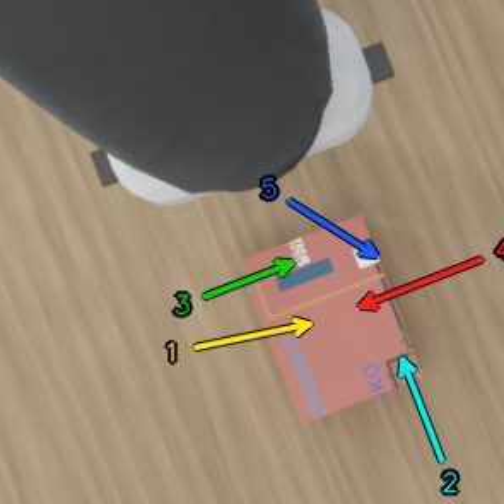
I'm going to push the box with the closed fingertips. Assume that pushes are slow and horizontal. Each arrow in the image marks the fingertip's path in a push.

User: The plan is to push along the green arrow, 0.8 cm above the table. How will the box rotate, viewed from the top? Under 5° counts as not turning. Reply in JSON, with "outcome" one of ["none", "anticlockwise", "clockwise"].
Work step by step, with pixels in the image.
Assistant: The push goes from (205, 296) to (291, 263).
In the image, it goes mostly right.
The center of mass is at (332, 317).
The push's line passes above the center of mass.
Pushing right, above the center of mass, turns it clockwise.
Answer: {"outcome": "clockwise"}
